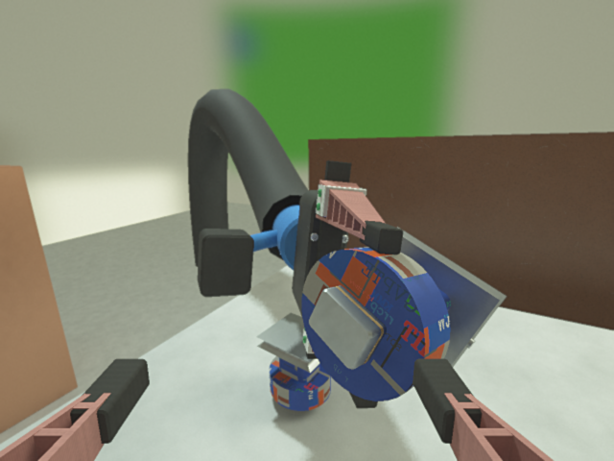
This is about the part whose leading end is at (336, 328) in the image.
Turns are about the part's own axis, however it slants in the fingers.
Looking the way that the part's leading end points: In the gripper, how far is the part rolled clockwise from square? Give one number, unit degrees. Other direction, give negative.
-20
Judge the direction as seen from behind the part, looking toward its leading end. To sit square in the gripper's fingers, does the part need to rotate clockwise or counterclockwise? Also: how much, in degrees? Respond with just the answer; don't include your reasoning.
Clockwise, 20°
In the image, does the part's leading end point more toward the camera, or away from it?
Toward
